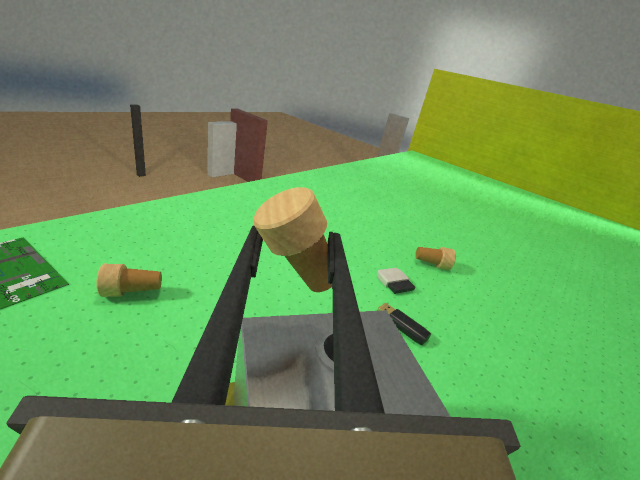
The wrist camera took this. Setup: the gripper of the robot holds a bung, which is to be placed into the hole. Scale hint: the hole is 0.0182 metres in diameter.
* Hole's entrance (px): [344, 348]
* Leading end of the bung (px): [323, 279]
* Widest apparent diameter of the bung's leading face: 33 px
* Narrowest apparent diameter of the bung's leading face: 21 px
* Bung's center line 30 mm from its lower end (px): [293, 226]
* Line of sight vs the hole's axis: 44 deg
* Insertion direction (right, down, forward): [-0.19, 0.85, 0.49]
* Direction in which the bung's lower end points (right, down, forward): [0.38, 0.75, 0.54]
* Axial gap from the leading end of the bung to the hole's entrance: 25.2 mm
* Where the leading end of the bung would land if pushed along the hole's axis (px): [313, 322]
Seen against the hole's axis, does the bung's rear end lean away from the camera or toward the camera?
Toward
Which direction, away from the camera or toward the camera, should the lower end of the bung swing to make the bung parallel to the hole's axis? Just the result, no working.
Toward
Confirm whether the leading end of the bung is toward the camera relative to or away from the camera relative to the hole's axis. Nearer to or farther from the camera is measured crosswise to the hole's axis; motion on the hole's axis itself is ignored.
Away
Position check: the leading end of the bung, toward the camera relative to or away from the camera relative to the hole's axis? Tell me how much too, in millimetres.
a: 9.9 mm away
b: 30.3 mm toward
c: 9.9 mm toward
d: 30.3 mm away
a
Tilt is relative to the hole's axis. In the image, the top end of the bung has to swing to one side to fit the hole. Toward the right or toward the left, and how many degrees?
Toward the right, 31°
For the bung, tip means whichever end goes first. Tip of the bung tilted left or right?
Right
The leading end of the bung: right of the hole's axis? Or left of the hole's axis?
Left
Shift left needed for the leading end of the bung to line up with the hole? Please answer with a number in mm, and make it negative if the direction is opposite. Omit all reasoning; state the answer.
-16.6
